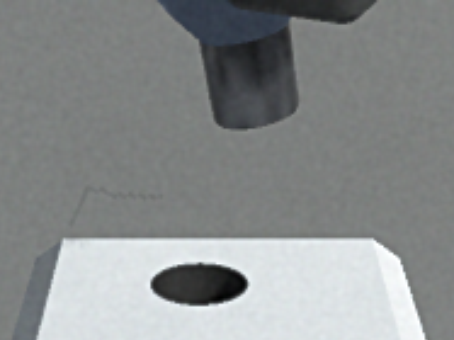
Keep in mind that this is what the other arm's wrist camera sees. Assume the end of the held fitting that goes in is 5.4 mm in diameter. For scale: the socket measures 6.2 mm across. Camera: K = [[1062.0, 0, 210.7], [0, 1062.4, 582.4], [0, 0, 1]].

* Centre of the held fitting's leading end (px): (256,113)
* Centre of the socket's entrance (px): (199,283)
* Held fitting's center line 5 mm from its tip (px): (243,26)
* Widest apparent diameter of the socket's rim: 98 px
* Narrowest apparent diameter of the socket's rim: 43 px
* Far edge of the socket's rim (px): (200,262)
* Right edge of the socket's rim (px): (248,283)
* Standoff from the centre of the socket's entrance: 8.5 mm
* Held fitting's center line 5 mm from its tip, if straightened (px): (259,23)
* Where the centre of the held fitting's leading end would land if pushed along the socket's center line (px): (253,246)
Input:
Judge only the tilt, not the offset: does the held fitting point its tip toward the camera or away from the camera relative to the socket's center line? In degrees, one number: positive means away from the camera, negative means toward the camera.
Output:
2
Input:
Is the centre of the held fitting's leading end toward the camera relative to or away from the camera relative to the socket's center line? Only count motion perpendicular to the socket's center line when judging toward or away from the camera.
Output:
Away
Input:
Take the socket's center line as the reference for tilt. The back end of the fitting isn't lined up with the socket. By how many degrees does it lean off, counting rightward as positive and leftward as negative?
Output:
-11°
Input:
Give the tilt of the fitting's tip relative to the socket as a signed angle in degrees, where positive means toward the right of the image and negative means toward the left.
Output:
+11°
